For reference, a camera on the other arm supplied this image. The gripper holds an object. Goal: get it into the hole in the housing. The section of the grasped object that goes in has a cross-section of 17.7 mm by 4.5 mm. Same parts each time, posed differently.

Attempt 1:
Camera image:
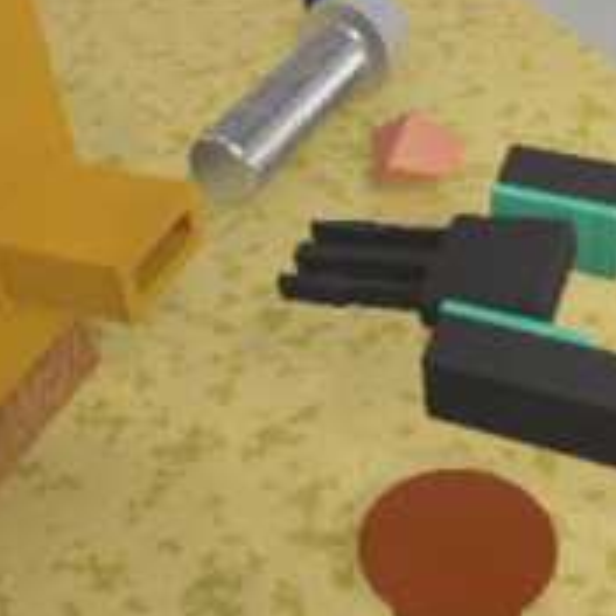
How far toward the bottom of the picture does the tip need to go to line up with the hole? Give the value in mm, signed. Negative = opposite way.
3

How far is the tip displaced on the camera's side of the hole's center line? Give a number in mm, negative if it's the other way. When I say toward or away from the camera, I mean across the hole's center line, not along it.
-3

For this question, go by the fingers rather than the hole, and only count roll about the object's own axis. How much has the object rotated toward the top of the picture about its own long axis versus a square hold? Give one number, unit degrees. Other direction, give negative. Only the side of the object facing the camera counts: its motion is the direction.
9

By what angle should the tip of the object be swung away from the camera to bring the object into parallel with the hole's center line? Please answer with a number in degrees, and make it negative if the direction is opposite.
-4
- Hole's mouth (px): (164, 252)

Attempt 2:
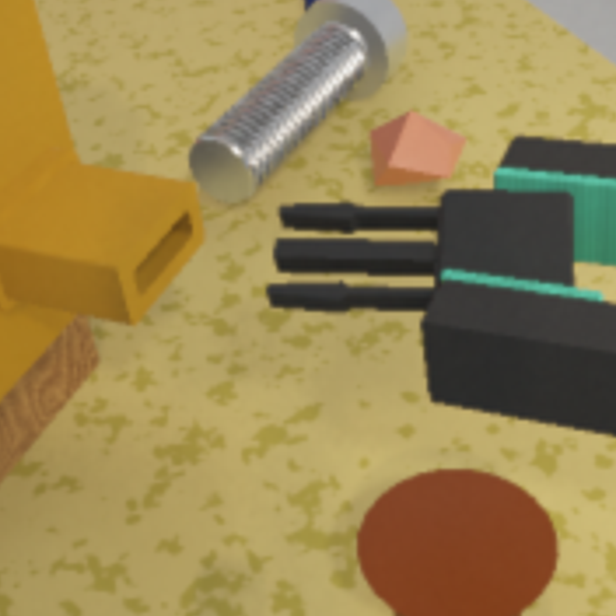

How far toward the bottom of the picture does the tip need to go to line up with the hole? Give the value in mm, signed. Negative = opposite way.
3

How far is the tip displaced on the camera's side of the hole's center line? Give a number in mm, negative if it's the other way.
12

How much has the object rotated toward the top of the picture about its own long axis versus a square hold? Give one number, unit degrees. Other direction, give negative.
-17

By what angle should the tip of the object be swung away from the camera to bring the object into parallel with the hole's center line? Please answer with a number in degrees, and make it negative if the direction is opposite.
12
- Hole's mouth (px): (164, 252)

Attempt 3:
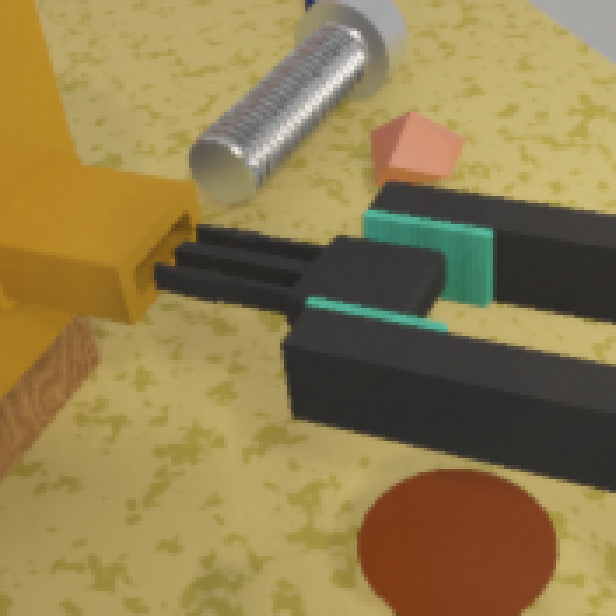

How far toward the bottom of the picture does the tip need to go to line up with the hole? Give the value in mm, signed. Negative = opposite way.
0

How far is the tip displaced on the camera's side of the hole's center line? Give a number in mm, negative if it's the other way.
0

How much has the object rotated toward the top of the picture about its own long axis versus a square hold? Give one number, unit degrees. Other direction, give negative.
7

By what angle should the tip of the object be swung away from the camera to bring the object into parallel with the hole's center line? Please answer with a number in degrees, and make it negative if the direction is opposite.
1
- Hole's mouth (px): (164, 252)

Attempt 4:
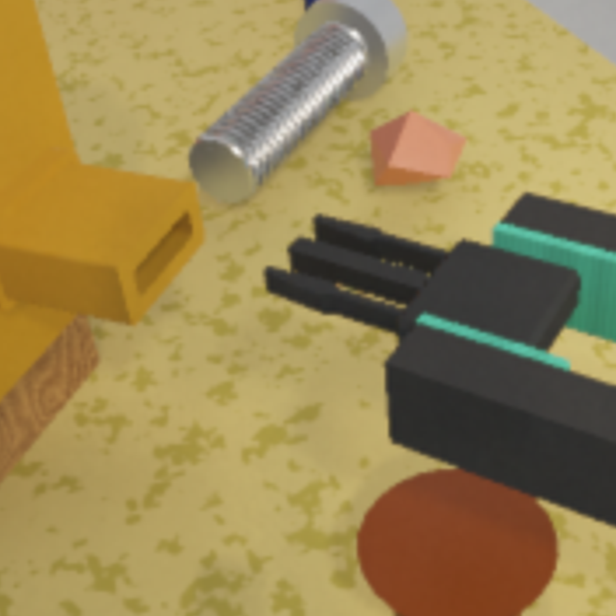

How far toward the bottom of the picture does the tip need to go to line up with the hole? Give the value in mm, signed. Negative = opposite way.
4

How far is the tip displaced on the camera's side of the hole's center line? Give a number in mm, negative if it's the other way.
4

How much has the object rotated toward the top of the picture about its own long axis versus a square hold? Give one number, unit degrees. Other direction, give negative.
-3

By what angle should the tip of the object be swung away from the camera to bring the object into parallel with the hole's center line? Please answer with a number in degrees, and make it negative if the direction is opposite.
-7
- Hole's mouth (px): (164, 252)

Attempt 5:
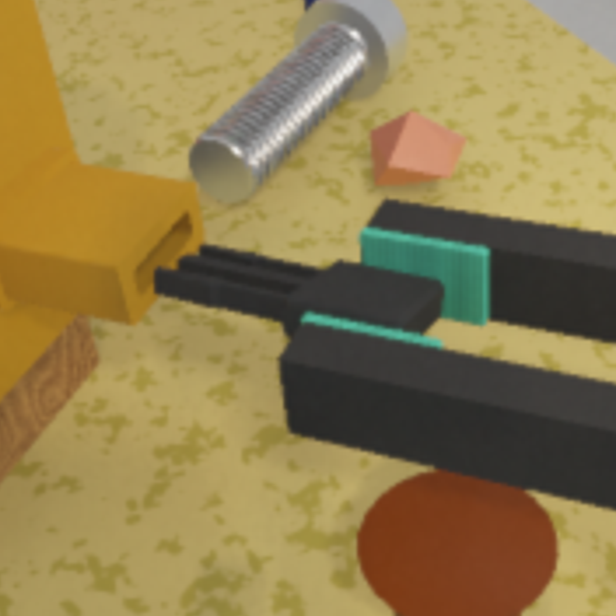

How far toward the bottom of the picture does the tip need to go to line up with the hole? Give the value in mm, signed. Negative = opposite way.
-2

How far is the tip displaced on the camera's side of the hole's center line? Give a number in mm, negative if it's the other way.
-2

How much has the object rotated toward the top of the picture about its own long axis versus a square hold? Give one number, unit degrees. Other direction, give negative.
18

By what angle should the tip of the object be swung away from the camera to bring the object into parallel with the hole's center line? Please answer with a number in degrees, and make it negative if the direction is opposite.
0
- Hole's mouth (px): (164, 252)

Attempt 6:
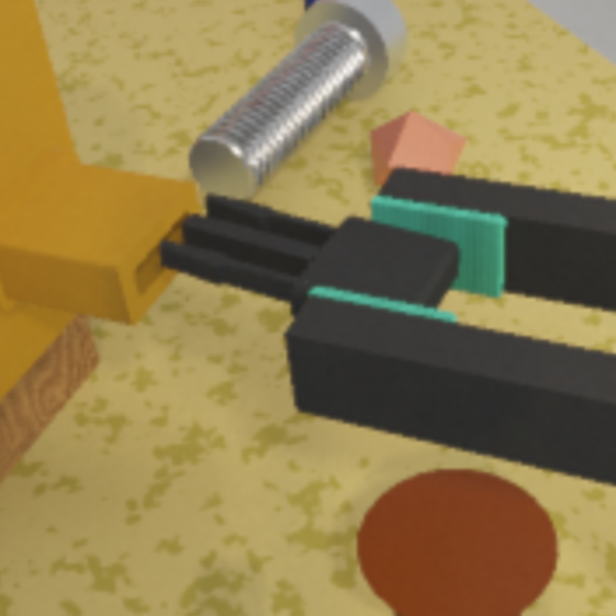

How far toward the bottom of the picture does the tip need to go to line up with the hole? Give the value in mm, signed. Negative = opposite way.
5

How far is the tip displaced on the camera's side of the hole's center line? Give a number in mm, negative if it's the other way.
3

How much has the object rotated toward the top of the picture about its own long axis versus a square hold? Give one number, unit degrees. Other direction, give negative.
0

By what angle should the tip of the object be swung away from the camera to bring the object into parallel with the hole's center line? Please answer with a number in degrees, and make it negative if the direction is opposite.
0
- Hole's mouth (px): (164, 252)

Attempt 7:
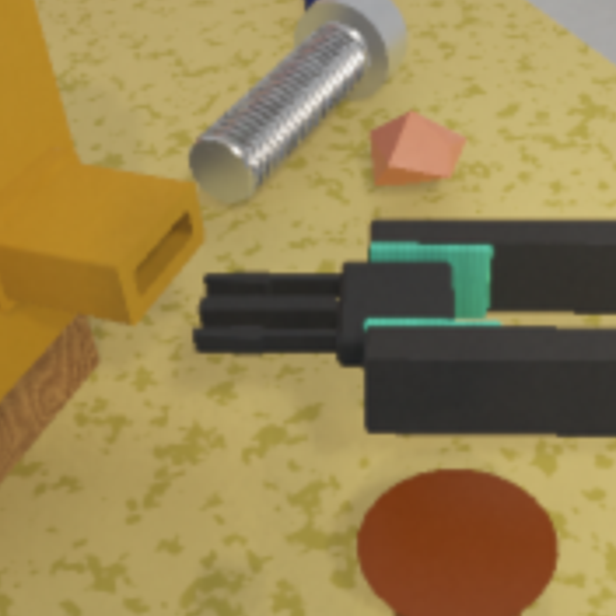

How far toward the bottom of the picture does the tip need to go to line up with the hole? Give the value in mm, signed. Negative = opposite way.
-9

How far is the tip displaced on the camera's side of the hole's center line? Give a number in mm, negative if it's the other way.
-7

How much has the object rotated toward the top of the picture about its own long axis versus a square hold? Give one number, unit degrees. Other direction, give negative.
-9

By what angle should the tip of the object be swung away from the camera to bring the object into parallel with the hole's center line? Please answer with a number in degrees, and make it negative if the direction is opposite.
17
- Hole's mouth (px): (164, 252)

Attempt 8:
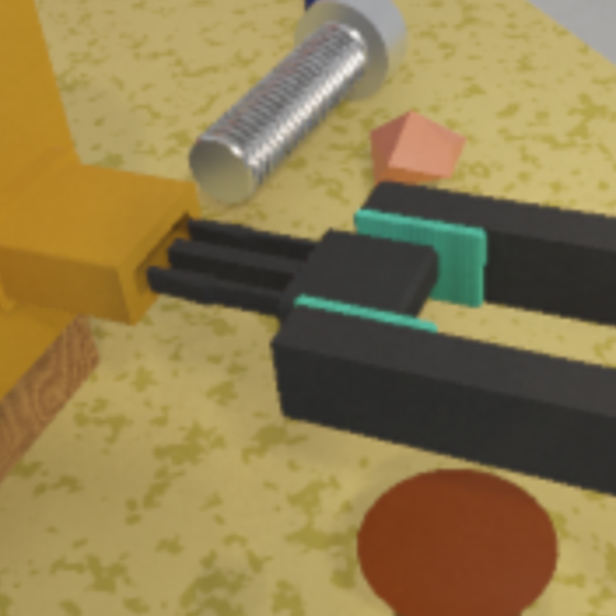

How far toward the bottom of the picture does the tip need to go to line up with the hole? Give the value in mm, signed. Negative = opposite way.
0

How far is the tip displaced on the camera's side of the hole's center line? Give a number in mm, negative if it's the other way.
0

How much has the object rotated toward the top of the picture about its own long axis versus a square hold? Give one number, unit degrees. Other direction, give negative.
0

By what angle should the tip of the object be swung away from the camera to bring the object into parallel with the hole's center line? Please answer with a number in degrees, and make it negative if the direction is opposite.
0
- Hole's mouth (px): (164, 252)
